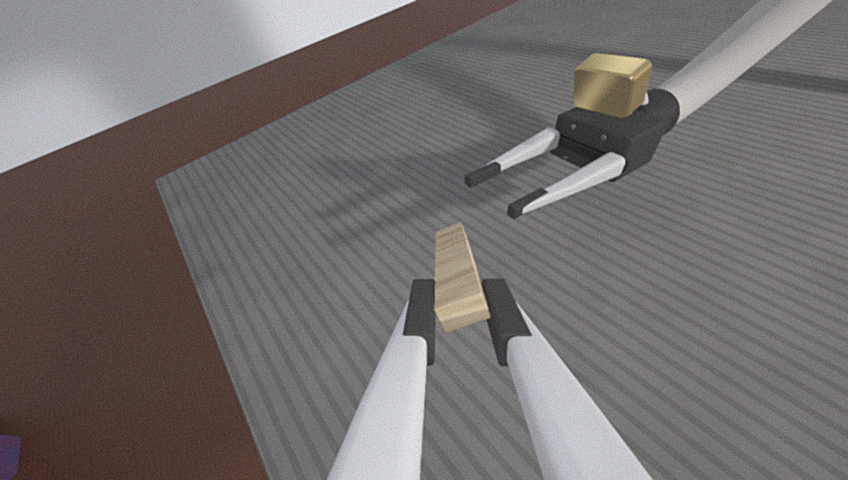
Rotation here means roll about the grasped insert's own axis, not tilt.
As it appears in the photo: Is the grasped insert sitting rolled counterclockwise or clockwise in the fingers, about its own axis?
counterclockwise
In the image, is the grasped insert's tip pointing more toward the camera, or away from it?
away
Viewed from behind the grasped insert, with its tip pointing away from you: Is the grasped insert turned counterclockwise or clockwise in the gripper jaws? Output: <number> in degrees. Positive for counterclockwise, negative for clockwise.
+22.2
